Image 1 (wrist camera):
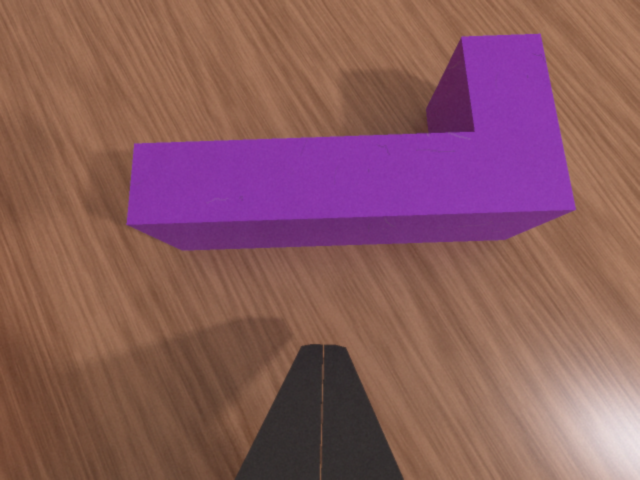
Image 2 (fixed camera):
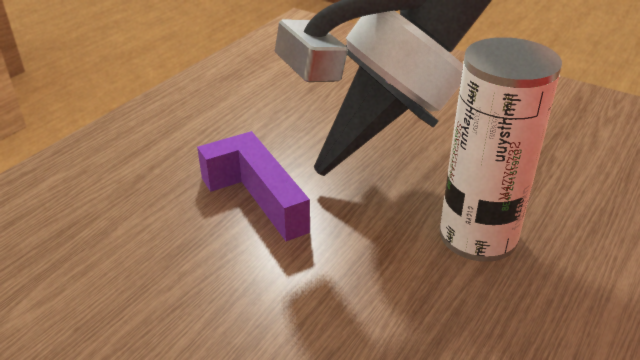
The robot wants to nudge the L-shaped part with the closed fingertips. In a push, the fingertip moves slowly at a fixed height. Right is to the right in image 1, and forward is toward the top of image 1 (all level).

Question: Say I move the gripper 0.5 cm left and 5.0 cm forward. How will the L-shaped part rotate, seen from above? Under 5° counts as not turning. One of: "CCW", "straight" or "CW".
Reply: CW

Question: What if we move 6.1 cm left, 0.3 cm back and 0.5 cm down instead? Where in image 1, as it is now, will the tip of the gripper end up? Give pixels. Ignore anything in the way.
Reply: [82, 361]

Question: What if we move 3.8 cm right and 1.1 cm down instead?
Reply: [464, 346]

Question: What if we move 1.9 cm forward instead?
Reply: [323, 270]

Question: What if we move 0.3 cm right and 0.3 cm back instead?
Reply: [335, 365]

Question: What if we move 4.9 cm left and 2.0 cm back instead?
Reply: [107, 440]
